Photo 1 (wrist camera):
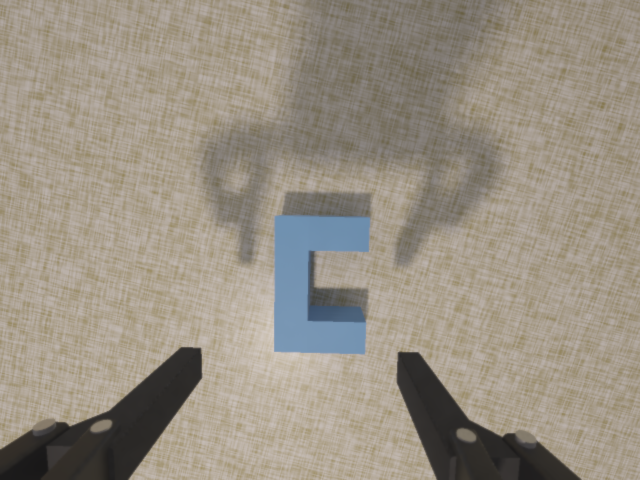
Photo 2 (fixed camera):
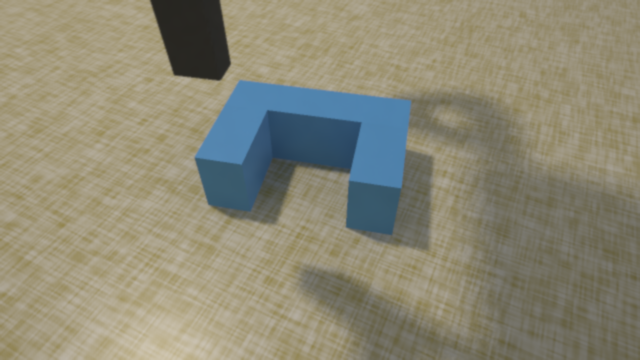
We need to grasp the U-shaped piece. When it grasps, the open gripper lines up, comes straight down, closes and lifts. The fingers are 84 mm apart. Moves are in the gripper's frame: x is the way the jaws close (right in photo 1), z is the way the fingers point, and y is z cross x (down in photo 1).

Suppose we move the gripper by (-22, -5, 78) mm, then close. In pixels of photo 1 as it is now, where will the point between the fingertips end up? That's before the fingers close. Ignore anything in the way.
(276, 299)

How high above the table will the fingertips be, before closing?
0 mm

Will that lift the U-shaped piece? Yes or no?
No
